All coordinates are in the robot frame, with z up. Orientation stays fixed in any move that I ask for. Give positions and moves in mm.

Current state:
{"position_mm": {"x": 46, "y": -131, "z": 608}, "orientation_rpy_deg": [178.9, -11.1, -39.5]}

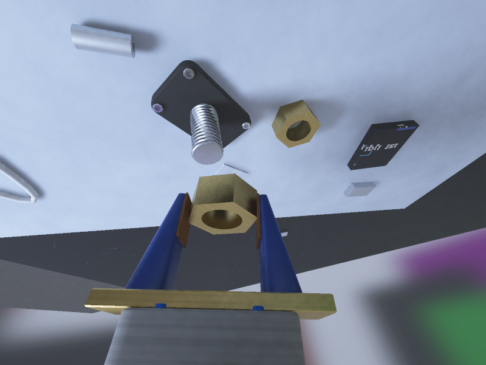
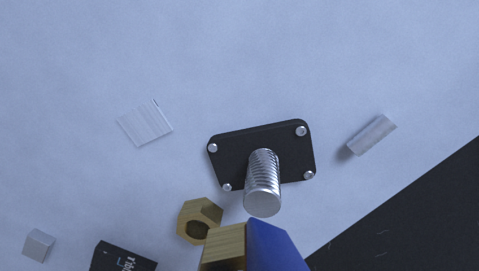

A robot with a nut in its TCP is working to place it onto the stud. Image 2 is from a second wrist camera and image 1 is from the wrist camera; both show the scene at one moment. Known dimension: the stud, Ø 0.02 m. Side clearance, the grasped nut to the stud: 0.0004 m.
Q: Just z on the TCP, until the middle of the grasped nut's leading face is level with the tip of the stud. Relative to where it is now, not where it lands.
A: {"x": 0, "y": 0, "z": -27}
